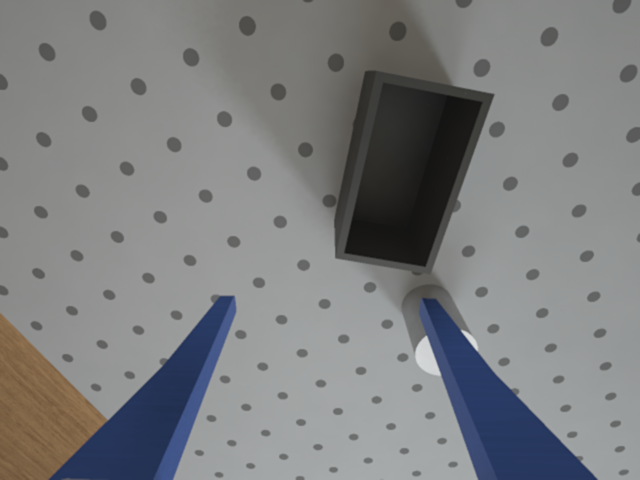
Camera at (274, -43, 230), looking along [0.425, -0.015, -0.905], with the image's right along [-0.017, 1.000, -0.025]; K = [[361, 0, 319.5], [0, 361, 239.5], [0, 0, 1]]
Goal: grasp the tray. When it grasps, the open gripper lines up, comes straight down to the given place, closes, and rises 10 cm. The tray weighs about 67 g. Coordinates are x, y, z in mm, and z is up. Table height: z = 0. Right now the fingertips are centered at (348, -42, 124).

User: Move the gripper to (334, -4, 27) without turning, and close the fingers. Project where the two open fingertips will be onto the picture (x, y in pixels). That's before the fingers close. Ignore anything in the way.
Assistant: (338, 187) and (451, 188)

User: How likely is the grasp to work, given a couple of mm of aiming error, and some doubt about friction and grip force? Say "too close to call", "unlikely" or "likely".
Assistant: likely

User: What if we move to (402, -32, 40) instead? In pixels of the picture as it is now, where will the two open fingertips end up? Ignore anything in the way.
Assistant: (289, 296) and (393, 298)

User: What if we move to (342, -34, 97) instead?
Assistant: (270, 251) and (428, 253)

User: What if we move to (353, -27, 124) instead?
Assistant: (278, 315) and (460, 318)
